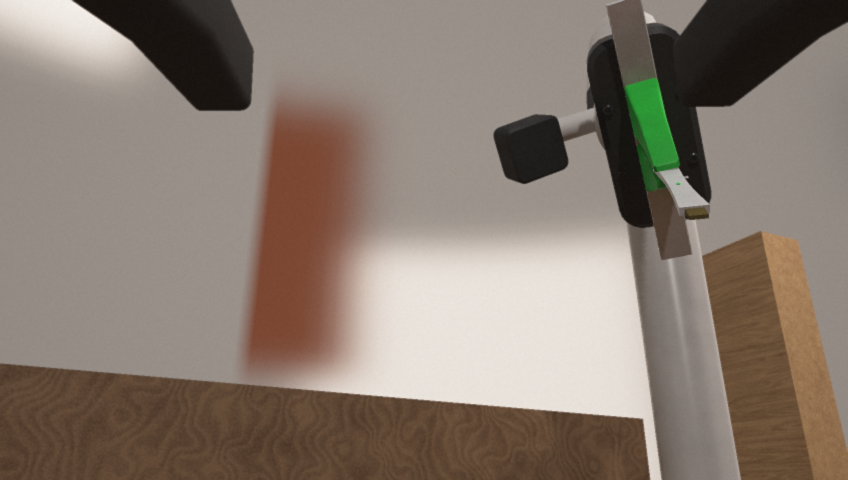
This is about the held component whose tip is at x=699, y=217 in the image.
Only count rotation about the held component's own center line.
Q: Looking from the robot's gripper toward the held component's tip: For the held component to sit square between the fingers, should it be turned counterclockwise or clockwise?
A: clockwise
